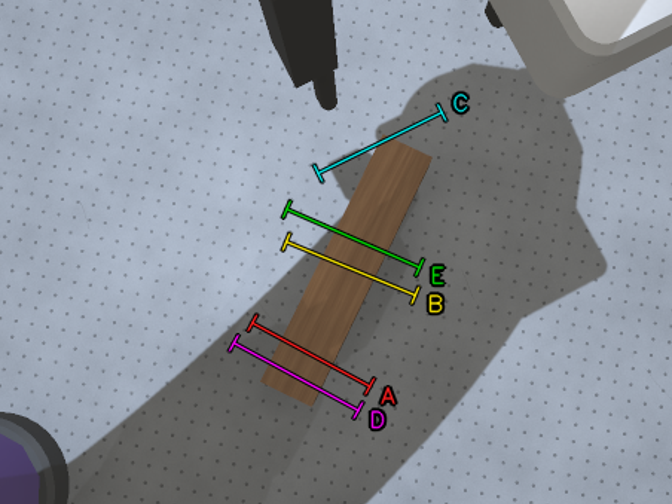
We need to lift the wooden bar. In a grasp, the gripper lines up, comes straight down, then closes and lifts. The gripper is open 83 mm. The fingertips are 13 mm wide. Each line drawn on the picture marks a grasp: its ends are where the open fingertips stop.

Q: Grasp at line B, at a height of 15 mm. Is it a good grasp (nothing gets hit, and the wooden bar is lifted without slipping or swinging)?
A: Yes
